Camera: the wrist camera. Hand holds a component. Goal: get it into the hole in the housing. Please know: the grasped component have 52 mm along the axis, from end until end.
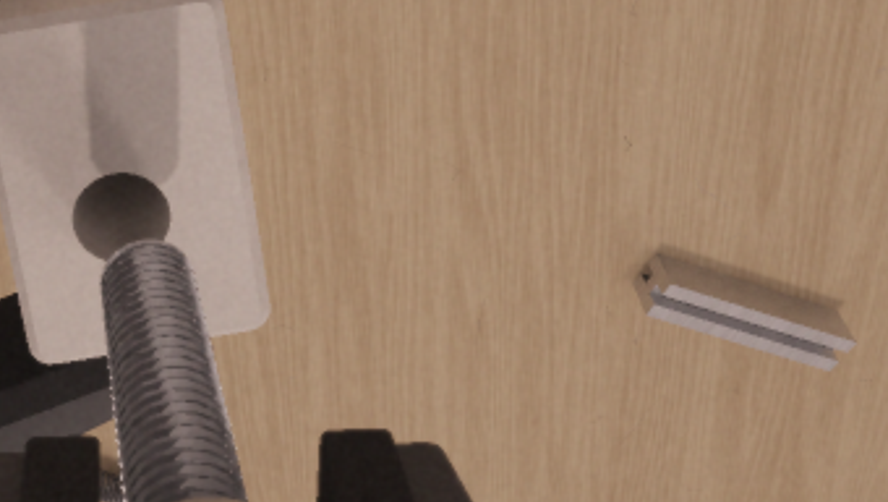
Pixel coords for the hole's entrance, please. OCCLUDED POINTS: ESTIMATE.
(121, 218)
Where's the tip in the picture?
(146, 278)
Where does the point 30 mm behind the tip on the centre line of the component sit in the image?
(180, 471)
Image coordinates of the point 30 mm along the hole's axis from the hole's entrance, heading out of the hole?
(124, 364)
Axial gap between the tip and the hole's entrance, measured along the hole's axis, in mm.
10 mm
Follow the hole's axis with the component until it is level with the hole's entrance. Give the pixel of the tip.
(144, 235)
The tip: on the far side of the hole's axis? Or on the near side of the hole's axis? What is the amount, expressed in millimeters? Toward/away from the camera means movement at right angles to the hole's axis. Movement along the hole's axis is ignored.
Far side, 2 mm
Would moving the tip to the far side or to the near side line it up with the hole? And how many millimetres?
Near side, 2 mm
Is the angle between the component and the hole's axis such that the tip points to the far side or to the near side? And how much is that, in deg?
Near side, 4°
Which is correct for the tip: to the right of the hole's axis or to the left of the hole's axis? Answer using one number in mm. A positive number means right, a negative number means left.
2
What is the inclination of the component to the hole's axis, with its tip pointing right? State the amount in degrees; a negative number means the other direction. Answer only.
-4
